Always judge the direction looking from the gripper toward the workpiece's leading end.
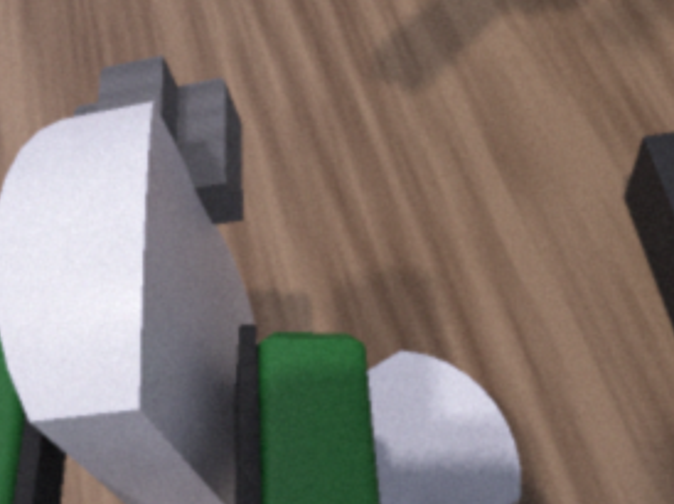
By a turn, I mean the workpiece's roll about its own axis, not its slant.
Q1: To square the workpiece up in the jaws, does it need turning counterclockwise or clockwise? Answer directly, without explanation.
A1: Clockwise
